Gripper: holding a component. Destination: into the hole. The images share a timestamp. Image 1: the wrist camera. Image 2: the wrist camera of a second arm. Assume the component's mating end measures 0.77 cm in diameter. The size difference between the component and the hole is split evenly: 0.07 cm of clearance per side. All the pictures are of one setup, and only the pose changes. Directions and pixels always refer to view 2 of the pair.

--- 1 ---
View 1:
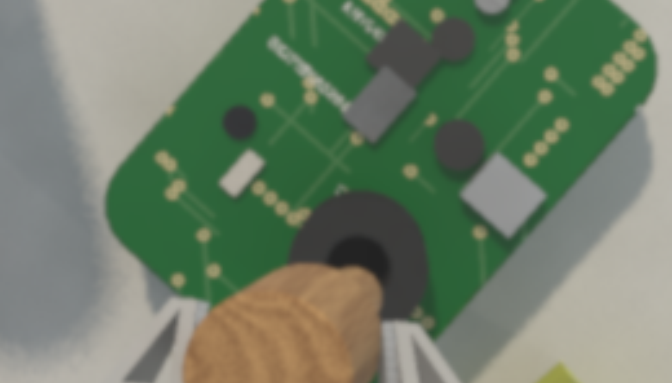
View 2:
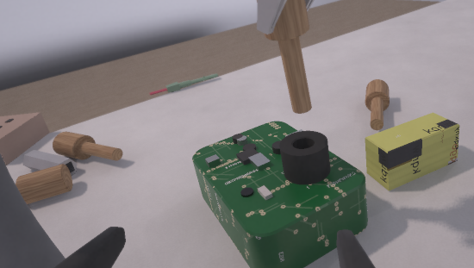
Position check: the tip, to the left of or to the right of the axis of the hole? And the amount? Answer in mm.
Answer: 1.3 mm right
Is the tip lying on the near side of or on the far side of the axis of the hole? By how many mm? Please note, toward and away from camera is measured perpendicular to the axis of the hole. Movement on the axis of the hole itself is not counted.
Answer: 0.7 mm to the near side
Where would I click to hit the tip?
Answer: (302, 108)

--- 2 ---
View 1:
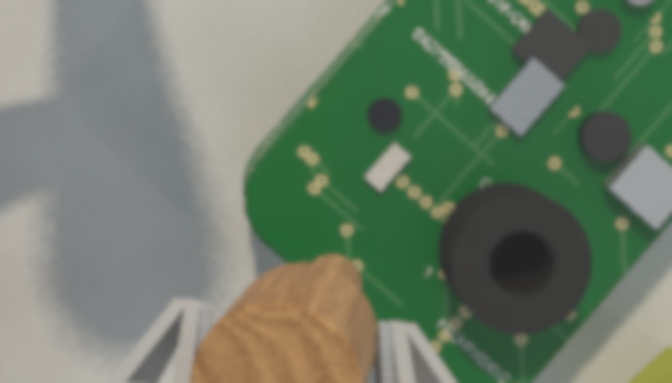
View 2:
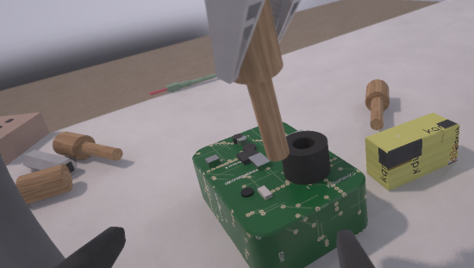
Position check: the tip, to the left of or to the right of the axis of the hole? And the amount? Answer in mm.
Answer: 9.9 mm left
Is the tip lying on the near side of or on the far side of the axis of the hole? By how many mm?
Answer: 25.8 mm to the near side
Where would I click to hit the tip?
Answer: (278, 153)

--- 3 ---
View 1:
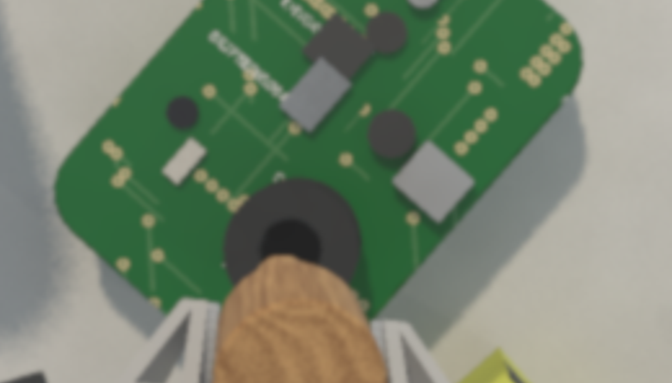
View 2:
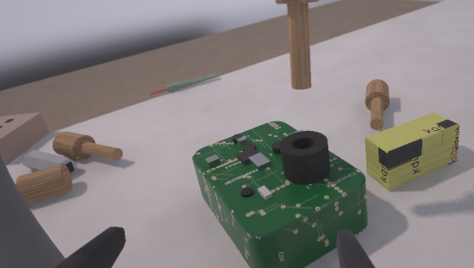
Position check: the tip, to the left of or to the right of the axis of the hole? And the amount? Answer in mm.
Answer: 2.1 mm right
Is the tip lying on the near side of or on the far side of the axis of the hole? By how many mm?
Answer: 0.4 mm to the far side
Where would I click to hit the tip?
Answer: (301, 86)

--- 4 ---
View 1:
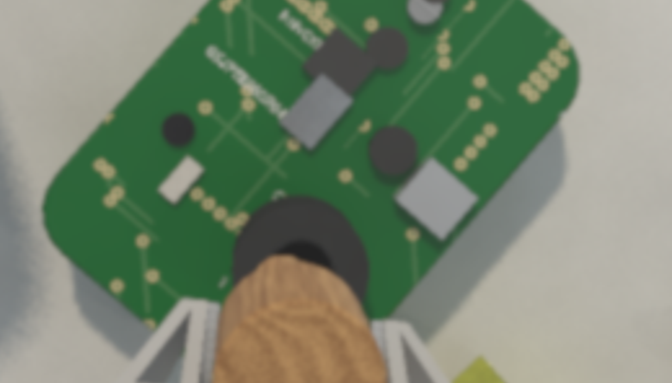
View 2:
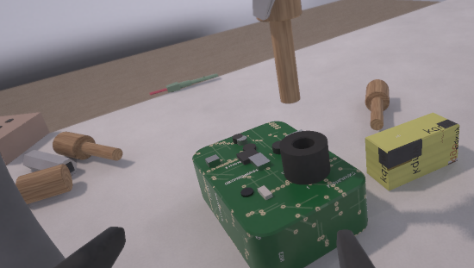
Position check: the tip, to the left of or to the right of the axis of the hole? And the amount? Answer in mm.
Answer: 2.8 mm left
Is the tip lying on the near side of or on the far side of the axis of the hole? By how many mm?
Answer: 2.7 mm to the near side
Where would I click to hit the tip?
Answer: (290, 99)
